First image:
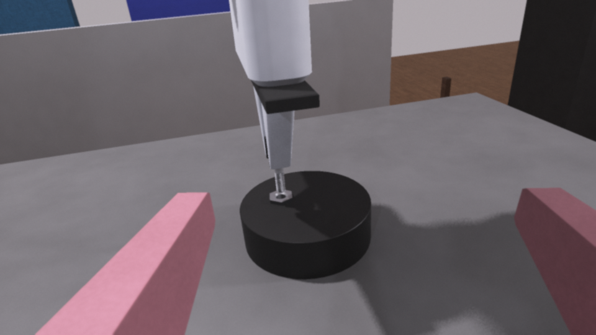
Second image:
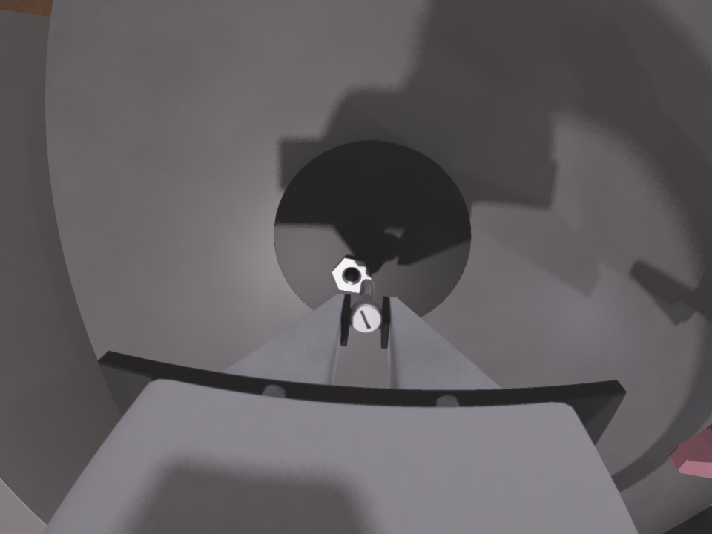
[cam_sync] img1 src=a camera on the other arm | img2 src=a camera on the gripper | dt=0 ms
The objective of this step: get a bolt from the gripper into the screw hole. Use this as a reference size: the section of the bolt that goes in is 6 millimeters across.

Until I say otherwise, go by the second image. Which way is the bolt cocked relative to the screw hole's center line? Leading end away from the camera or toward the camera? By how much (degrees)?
0 degrees
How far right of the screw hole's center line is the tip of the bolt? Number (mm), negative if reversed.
7
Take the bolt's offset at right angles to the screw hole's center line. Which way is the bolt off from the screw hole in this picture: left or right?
right
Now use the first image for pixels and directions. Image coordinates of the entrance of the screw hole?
(280, 195)
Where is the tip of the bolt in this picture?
(281, 190)
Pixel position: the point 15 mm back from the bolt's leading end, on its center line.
(279, 170)
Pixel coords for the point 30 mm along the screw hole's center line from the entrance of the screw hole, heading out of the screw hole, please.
(276, 155)
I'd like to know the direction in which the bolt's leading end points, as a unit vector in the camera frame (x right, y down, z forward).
[0.07, 0.88, 0.46]
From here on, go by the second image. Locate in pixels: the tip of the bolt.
(367, 284)
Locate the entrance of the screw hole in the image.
(351, 275)
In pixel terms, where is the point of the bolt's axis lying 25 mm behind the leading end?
(365, 314)
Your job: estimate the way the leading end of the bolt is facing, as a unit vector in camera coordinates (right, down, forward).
[0.06, -0.38, 0.92]
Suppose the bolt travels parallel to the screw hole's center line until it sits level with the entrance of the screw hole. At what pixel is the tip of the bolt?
(367, 277)
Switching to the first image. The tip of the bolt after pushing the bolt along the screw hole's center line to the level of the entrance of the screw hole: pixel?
(282, 200)
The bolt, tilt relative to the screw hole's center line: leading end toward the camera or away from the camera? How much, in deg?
0 degrees
